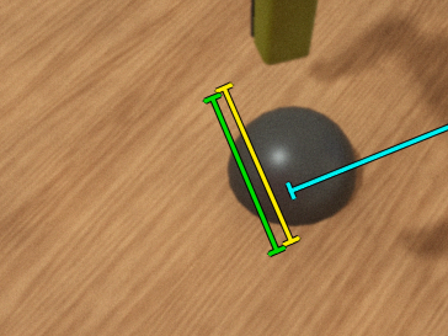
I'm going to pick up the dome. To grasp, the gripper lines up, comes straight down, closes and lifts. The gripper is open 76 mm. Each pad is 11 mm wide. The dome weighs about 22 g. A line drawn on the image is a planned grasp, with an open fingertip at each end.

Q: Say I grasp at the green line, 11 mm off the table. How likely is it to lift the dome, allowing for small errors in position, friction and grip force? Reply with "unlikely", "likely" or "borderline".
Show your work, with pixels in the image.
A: Open fingertips: [212, 98] and [276, 250]
Way in: clear.
The fingers overlap it by 9 mm from their tips.
They meet a corner or a slope.
That's too steep for friction to hold.
Answer: unlikely
